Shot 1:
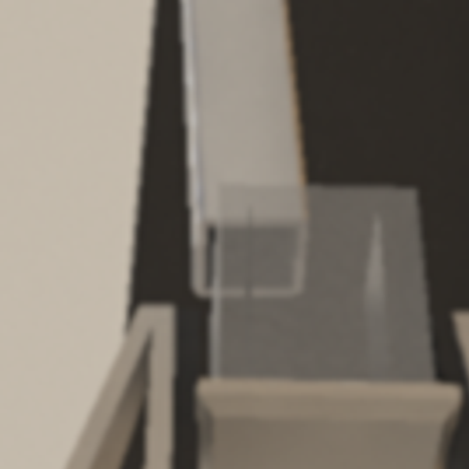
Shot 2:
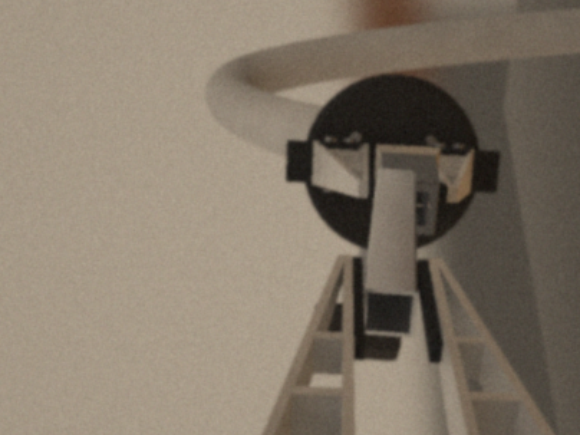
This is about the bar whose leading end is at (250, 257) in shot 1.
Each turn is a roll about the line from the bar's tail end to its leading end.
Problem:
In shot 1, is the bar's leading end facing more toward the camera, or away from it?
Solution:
Toward
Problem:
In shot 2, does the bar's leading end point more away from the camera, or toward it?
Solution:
Away
